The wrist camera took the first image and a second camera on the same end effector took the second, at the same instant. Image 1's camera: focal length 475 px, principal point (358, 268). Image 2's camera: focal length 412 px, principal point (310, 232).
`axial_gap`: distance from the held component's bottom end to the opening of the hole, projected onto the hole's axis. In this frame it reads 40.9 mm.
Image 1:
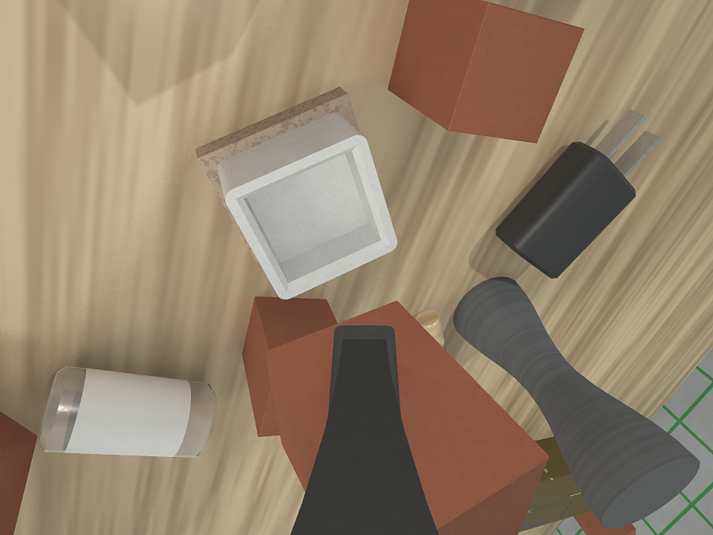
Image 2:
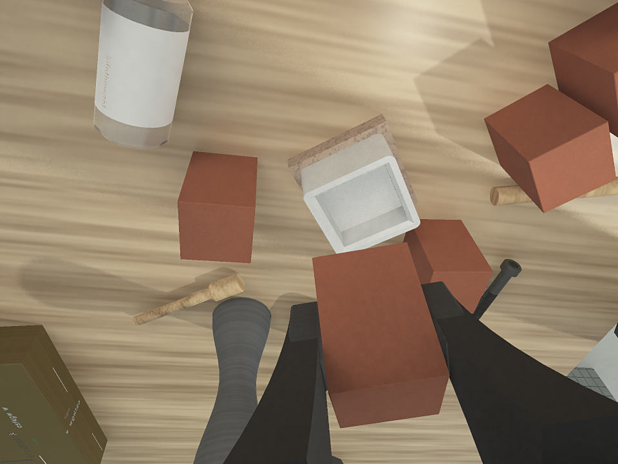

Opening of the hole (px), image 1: (319, 223)
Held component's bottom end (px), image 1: (337, 373)
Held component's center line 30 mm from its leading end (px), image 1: (437, 518)
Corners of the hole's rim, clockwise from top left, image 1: (244, 201), (353, 153), (383, 242), (289, 286)
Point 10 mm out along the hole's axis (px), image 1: (331, 244)
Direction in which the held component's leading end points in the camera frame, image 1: [-0.49, -0.51, 0.70]
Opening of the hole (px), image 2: (364, 211)
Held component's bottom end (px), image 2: (361, 276)
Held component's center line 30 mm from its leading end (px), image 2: (384, 382)
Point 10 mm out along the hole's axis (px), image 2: (369, 227)
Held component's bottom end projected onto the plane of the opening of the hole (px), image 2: (341, 196)
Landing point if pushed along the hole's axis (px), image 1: (289, 255)
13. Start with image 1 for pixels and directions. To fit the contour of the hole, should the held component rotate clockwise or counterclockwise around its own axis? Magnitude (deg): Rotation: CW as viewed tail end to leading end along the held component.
Counterclockwise, 16 degrees
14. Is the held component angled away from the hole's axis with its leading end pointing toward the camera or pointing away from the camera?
Toward
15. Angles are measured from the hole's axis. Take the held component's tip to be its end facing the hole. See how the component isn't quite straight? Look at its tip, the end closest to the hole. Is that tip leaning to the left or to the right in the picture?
Left
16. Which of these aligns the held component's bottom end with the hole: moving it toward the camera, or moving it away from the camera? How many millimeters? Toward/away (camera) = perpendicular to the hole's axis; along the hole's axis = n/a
Toward, 4.8 mm
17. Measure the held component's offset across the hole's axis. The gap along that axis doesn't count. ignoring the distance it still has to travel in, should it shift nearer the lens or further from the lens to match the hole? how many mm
nearer the lens, 4.8 mm
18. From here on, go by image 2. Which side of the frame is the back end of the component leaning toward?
Left
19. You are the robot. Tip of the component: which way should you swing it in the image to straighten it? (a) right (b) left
b
